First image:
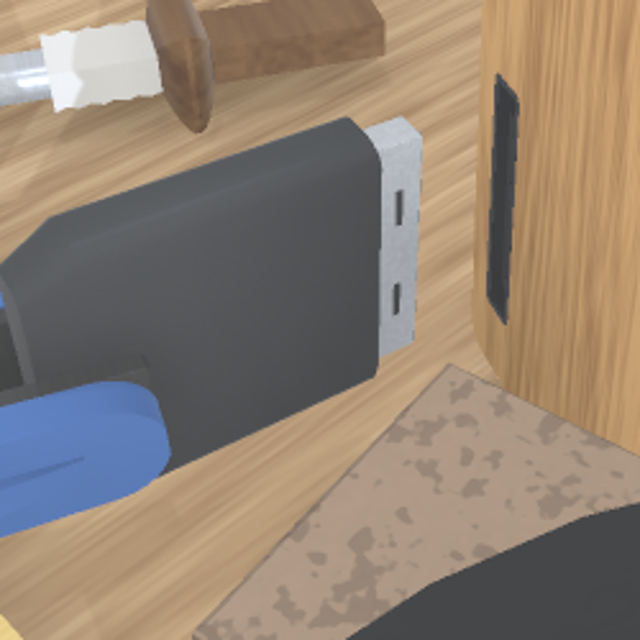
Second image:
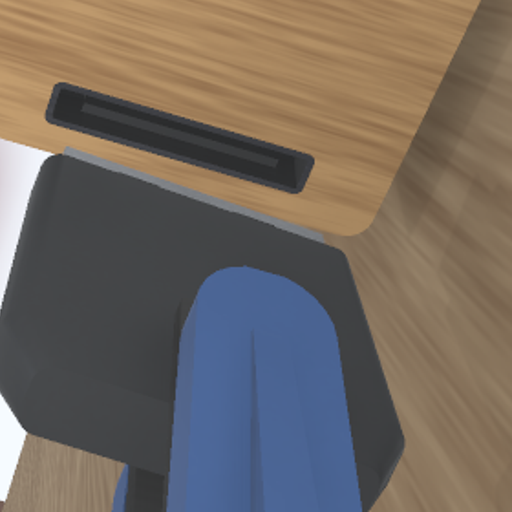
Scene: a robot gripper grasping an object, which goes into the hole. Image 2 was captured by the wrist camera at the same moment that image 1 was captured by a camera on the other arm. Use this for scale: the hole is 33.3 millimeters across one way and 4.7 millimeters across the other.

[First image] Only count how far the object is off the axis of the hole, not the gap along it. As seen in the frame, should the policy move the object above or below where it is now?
Above
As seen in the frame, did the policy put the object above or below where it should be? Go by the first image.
Below
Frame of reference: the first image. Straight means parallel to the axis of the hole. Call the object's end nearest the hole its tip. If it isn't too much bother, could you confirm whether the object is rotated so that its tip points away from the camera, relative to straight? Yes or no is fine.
Yes
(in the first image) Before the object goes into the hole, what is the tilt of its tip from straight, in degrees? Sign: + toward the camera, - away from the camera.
-8.9°
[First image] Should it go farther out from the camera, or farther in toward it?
Farther in toward the camera, 2.3 mm.
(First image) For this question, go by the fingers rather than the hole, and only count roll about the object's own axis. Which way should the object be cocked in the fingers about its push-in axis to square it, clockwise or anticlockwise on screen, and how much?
anticlockwise, 2.9°
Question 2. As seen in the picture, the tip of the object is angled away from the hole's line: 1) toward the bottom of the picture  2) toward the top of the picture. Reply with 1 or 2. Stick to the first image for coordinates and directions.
2
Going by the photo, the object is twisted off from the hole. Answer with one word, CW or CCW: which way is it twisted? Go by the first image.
CW
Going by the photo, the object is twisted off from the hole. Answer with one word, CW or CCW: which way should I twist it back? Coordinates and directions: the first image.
CCW
